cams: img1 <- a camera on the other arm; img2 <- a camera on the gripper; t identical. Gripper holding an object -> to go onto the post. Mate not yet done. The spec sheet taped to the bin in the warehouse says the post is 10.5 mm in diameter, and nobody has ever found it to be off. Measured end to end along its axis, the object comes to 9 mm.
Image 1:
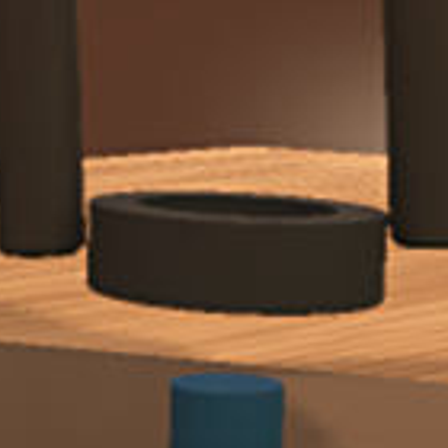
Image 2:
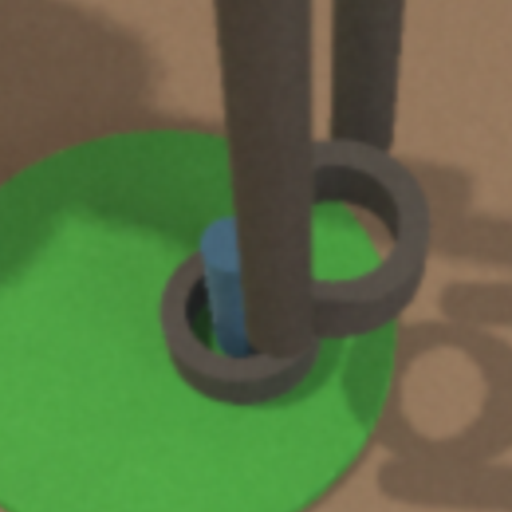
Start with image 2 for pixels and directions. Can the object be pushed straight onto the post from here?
No. Move the object 16.5 mm left and 7.6 mm away from the camera. Then guide it straight on.
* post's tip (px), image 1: (226, 383)
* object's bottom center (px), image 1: (233, 293)
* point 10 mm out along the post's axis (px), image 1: (226, 274)
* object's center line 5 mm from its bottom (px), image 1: (235, 243)
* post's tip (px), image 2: (232, 244)
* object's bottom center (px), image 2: (334, 257)
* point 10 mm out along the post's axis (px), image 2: (227, 203)
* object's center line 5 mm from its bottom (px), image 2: (334, 237)
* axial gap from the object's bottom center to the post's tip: 5.7 mm
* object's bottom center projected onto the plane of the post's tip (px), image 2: (334, 279)
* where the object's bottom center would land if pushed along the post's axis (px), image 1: (233, 350)
